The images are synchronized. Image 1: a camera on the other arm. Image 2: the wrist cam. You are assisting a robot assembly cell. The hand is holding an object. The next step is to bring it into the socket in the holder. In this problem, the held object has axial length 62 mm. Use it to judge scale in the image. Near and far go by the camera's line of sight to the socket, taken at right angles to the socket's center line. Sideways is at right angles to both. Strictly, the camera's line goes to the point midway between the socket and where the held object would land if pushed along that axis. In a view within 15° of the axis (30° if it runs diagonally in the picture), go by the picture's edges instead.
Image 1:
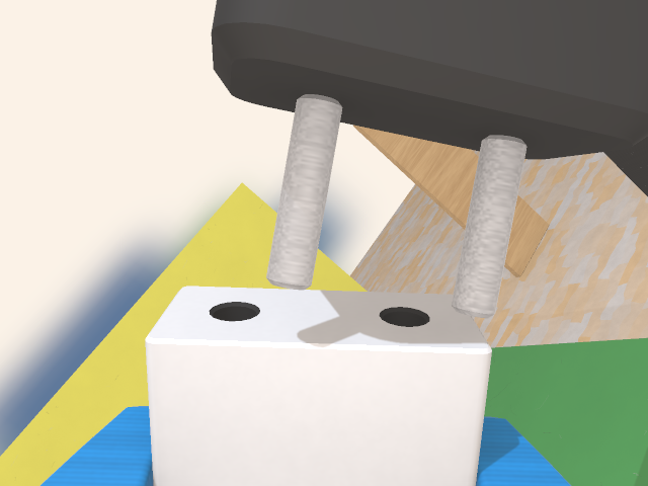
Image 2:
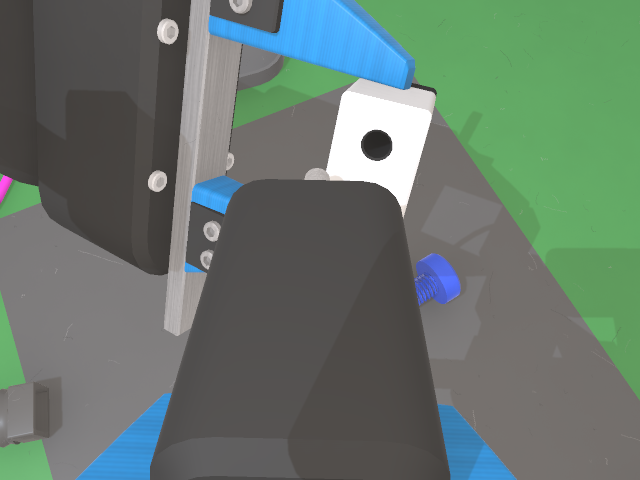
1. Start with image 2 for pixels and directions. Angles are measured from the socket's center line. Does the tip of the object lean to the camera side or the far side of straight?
It leans to the camera side, by 5°.

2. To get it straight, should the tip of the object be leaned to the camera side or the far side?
Lean it 5° to the far side.

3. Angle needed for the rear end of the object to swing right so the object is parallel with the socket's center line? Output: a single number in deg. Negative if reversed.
-15

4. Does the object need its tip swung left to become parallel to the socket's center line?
No

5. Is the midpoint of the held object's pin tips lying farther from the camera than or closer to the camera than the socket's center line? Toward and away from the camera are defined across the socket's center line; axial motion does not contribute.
Farther

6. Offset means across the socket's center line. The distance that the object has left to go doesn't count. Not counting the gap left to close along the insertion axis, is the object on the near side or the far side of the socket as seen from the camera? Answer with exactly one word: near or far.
far

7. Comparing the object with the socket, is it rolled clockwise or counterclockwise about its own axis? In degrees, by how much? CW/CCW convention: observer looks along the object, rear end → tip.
Counterclockwise, 9°

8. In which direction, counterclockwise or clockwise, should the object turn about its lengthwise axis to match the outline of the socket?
Clockwise

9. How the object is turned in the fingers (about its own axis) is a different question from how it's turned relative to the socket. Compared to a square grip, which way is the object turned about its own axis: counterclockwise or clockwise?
Counterclockwise
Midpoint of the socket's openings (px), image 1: (319, 313)
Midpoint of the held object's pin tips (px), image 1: (382, 300)
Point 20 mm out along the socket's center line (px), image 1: (325, 132)
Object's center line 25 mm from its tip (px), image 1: (429, 46)
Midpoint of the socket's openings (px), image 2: (364, 194)
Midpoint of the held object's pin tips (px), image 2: (316, 223)
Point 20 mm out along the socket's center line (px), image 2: (344, 237)
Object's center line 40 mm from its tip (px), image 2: (308, 398)
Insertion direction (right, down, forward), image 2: [0.22, -0.40, 0.89]
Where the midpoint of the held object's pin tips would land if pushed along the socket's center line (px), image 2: (322, 214)
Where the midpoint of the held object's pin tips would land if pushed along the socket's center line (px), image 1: (380, 342)
